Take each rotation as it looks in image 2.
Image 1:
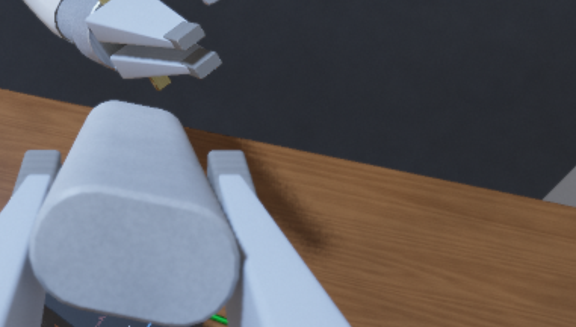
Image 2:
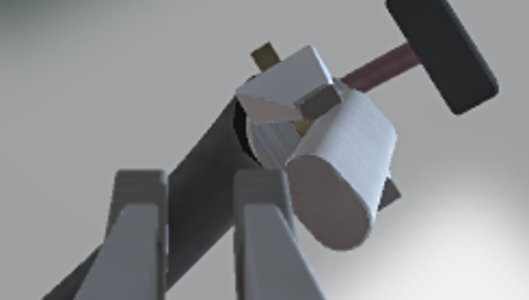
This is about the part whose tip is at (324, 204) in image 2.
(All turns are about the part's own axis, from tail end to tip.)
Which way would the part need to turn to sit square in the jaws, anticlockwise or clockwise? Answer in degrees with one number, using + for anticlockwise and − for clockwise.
-11

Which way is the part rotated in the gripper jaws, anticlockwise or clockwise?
anticlockwise
